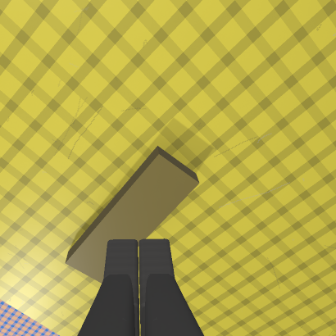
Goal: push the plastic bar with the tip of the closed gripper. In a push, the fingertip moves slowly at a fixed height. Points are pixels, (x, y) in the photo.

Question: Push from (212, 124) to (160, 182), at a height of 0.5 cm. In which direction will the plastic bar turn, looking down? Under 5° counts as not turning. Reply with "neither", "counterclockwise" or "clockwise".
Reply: neither
